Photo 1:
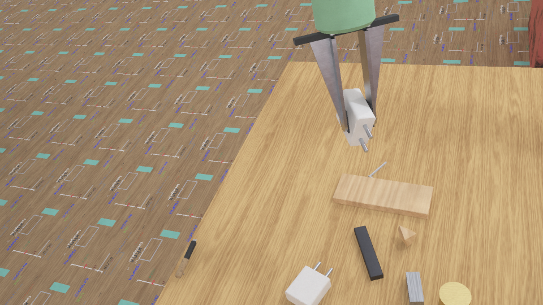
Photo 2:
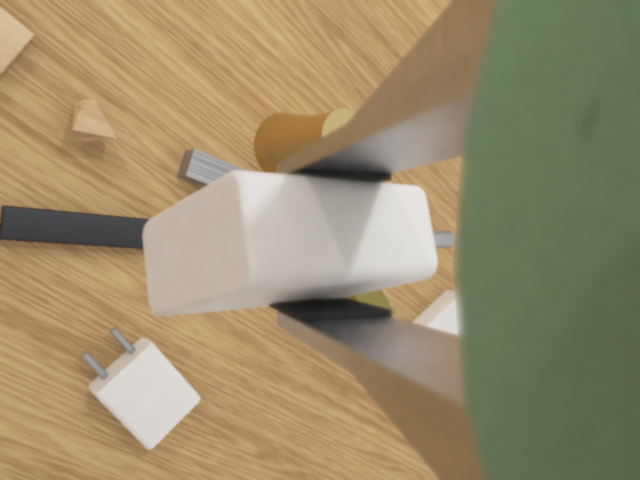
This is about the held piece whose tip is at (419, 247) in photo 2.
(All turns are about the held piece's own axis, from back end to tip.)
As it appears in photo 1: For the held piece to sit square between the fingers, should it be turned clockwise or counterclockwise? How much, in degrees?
13° counterclockwise
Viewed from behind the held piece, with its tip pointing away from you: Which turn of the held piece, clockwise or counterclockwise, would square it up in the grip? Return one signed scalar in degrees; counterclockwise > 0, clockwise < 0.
-13
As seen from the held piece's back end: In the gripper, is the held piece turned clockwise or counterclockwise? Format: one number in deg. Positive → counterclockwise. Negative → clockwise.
13
